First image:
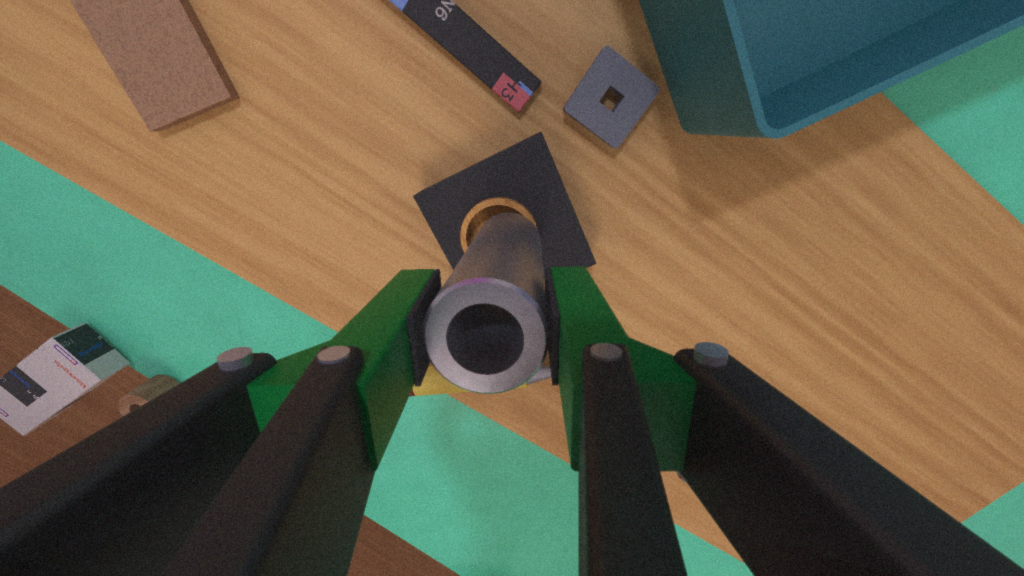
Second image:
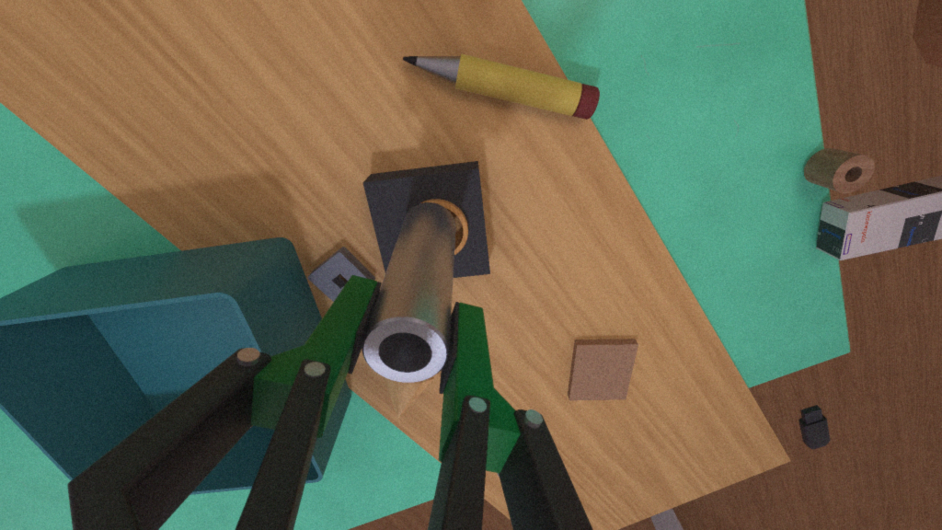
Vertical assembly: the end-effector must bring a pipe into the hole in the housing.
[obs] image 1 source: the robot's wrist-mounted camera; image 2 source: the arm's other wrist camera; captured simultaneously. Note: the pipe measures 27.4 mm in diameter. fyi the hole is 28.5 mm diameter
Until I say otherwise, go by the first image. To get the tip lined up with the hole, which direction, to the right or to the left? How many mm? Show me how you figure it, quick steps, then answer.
Tip at (508, 244), hole at (499, 238)
Gap along the axis ≈ 1.8 mm
Pushed straight in, it lands at (509, 243)
Its miss has a component of 9.9 px to the right
Scale that way ≈ 2.32 px/mm
Offset = 9.9 / 2.32 = 4.3 mm
=> Left, 4.3 mm
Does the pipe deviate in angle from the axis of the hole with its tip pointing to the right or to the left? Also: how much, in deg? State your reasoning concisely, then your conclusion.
Tip at (508, 244)
50 mm back along its center line: (500, 278)
If it were straight, that would be at (504, 286)
The difference has a component of 3.7 px to the left
At about 3.17 px/mm, that's 3.7 / 3.17 = 1.2 mm
Its tail end leans asin(1.2 / 50) = 1° that way, so its tip points to the right
=> Right, 1°
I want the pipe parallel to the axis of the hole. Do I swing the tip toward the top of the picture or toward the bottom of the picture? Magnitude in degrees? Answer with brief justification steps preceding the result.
Tip at (508, 244)
50 mm back along its center line: (500, 278)
If it were straight, that would be at (504, 286)
The difference has a component of 7.4 px toward the top of the picture
At about 2.97 px/mm, that's 7.4 / 2.97 = 2.5 mm
Its tail end leans asin(2.5 / 50) = 3° that way, so its tip points toward the bottom of the picture
=> Up, 3°
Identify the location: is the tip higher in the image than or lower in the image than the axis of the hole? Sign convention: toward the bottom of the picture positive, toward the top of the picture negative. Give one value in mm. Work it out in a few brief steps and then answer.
Tip at (508, 244), hole at (499, 238)
Gap along the axis ≈ 1.8 mm
Pushed straight in, it lands at (509, 243)
Its miss has a component of 5.2 px toward the bottom of the picture
Scale that way ≈ 2.26 px/mm
Offset = 5.2 / 2.26 = 2.3 mm
=> +2.3
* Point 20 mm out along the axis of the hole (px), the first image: (496, 251)
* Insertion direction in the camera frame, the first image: [0.02, -0.36, 0.93]
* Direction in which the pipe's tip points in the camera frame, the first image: [0.05, -0.31, 0.95]
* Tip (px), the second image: (429, 227)
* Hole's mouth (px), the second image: (436, 231)
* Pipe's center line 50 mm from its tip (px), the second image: (420, 277)
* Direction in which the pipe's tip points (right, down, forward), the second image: [-0.01, -0.50, 0.86]
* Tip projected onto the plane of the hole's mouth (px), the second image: (430, 225)
